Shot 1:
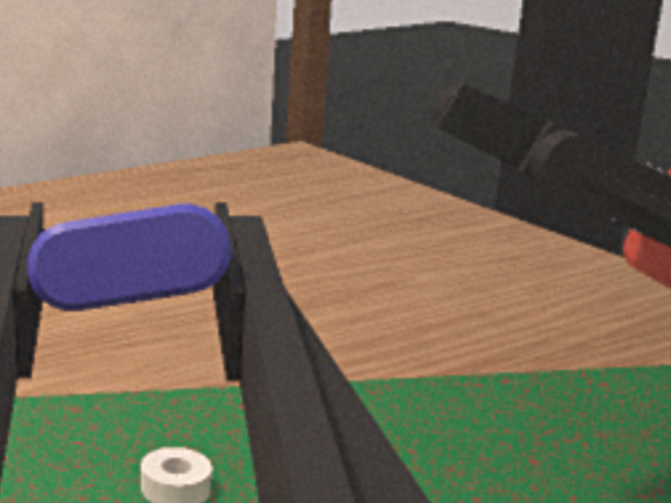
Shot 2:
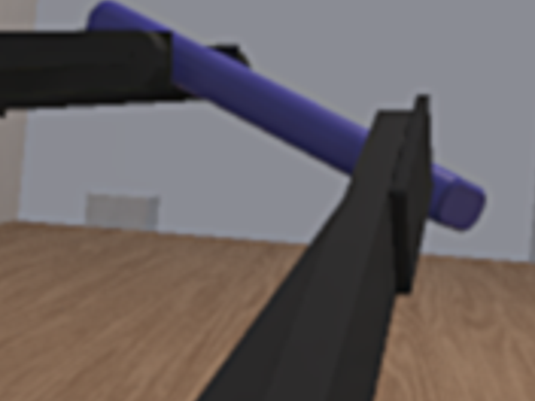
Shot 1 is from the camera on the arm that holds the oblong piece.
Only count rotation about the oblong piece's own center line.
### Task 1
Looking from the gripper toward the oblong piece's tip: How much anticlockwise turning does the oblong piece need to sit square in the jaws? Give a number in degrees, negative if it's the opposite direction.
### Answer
-9

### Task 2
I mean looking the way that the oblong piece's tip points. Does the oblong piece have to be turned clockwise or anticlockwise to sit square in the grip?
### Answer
Clockwise

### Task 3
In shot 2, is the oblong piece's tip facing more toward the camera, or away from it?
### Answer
Toward
